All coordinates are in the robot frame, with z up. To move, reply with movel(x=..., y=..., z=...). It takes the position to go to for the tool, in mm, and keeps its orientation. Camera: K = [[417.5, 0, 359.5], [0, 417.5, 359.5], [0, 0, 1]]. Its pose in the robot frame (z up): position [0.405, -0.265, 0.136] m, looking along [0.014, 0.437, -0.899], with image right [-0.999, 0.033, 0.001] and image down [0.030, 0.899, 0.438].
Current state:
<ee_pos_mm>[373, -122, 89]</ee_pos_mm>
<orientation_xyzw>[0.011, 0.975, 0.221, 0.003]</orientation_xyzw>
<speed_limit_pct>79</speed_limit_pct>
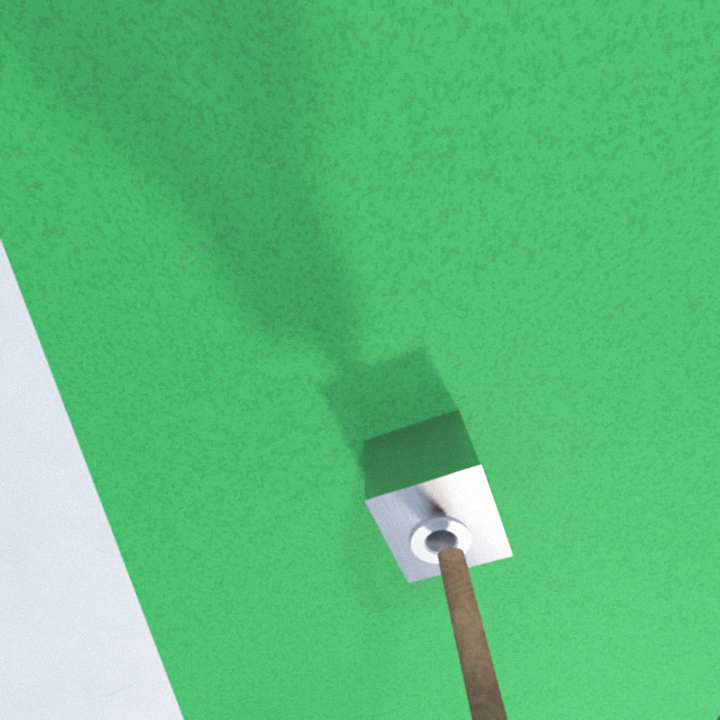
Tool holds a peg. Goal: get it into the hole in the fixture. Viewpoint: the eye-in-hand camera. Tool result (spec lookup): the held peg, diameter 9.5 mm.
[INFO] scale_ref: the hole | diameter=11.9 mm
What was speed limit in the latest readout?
79%
